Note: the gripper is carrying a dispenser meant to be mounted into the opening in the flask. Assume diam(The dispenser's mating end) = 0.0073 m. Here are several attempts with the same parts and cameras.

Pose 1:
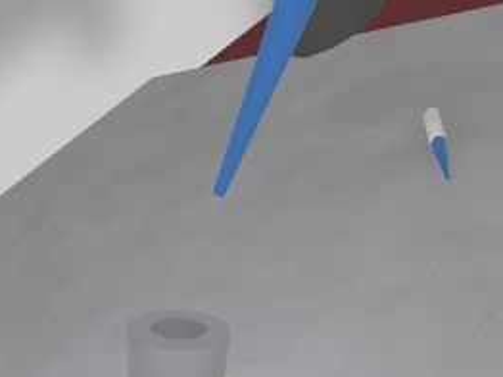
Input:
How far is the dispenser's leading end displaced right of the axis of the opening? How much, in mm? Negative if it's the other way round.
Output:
4

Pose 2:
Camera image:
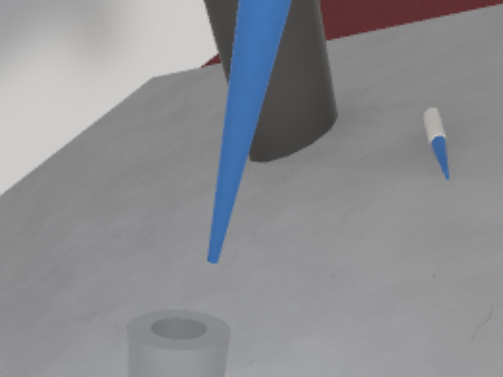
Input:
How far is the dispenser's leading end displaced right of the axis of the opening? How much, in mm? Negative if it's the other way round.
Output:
4

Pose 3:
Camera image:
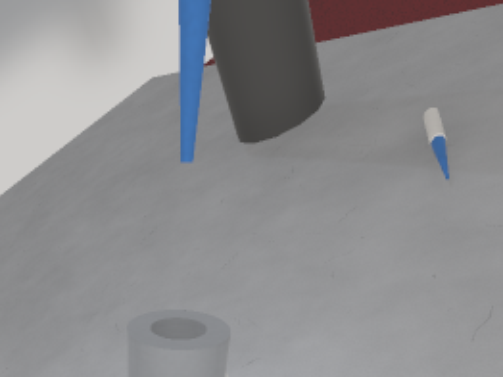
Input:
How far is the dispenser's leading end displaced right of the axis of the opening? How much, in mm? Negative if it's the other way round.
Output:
0

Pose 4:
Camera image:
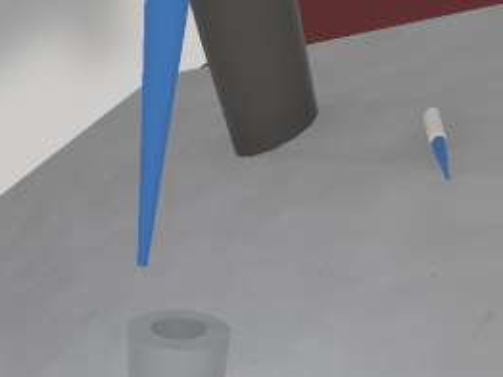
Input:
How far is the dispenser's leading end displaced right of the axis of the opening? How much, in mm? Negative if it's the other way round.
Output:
-5

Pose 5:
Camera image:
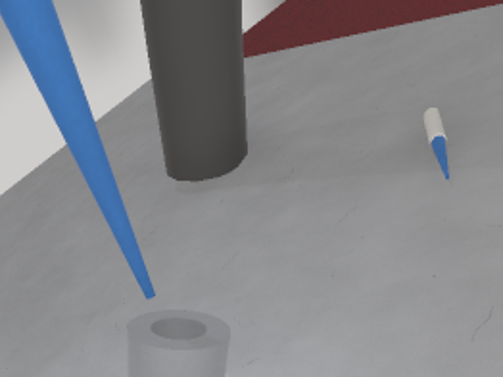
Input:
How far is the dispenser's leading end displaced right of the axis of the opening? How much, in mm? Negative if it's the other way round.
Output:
-4

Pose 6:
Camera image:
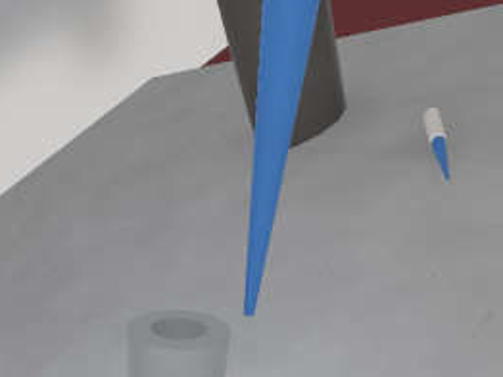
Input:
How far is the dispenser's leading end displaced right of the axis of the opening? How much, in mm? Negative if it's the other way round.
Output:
9
